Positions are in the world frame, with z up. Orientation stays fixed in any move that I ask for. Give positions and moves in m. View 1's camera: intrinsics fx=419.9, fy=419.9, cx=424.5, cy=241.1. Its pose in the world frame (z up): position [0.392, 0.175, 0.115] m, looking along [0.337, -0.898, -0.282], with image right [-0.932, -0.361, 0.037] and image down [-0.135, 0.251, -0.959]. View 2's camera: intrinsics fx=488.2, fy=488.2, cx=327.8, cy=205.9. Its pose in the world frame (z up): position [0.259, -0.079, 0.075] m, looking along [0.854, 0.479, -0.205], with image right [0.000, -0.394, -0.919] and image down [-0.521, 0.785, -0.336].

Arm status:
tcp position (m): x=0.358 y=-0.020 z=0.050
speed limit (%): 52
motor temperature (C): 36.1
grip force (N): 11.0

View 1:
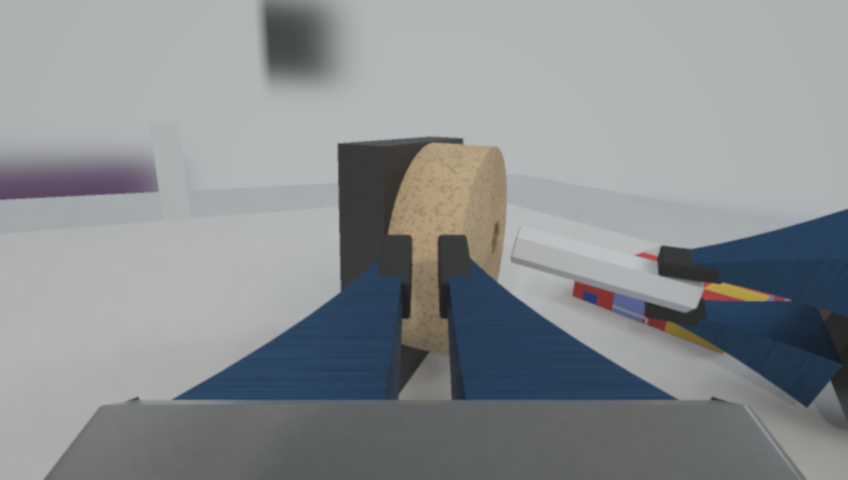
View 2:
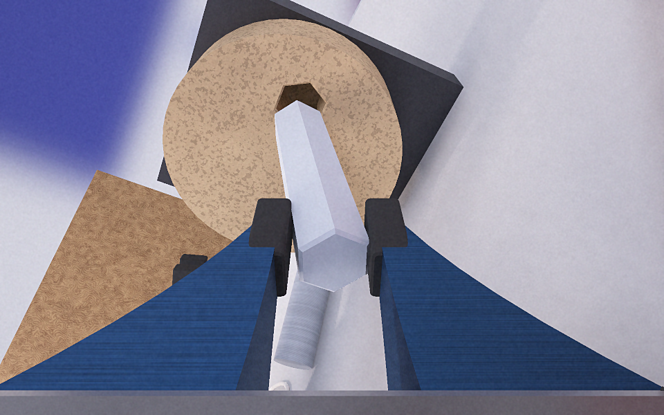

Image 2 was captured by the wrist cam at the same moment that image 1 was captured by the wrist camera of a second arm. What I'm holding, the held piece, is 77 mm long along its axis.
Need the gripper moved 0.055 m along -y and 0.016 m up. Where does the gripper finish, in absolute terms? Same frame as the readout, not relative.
x=0.358 y=-0.075 z=0.066
